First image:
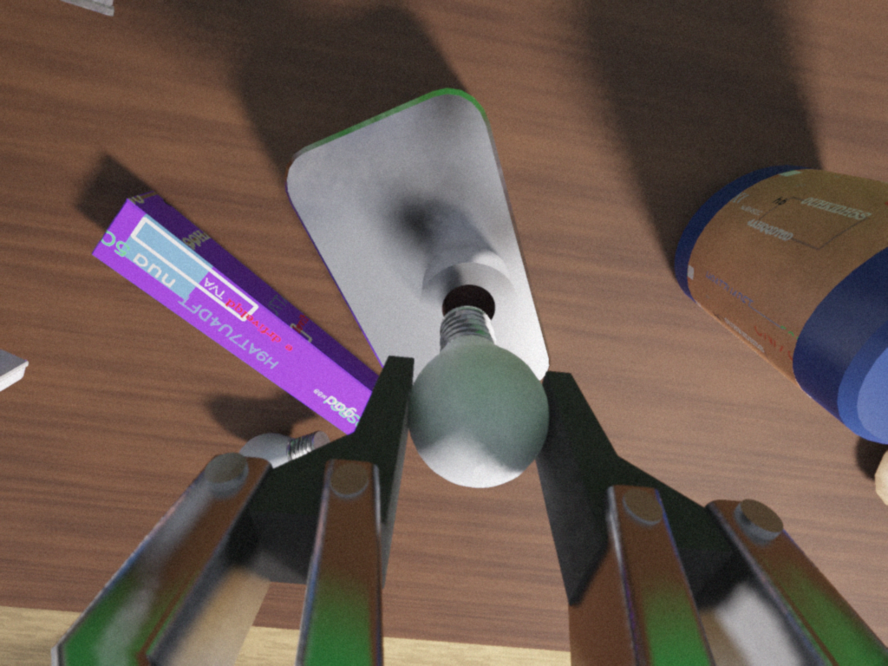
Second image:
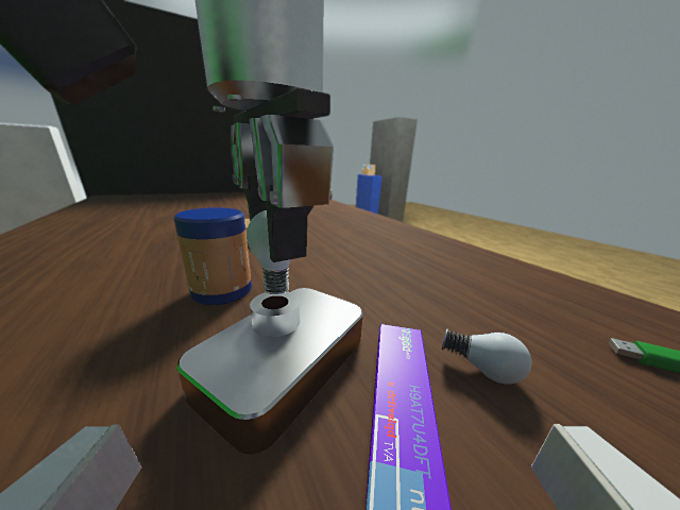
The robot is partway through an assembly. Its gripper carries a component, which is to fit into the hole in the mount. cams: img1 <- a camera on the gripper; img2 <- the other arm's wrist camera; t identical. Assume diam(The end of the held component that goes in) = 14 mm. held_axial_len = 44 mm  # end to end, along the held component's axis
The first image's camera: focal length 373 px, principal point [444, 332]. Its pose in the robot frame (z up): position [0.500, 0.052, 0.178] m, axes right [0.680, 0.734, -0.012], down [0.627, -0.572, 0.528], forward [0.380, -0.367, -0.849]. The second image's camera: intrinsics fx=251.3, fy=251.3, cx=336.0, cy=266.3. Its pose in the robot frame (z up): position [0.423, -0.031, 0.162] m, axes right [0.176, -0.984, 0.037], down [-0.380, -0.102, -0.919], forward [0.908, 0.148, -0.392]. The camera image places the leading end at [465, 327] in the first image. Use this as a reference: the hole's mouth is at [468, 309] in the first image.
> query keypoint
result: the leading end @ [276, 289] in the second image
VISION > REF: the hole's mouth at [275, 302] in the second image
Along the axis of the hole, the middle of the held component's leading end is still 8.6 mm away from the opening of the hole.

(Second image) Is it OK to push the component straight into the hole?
Not yet. Tilt the component's tail end 3° toward the camera, pivoting on its leading end. Move the component 1 mm left and 1 mm away from the camera. Then slide it straight in.
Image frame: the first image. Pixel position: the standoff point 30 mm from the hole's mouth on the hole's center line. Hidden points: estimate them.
[474, 375]
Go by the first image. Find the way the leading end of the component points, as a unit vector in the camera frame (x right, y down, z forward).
[-0.03, -0.55, 0.83]
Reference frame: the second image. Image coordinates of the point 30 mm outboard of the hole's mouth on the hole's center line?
[271, 253]
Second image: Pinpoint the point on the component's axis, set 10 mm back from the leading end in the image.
[275, 272]
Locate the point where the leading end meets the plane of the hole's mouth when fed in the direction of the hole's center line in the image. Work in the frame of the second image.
[277, 302]
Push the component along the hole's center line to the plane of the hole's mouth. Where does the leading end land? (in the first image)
[464, 311]
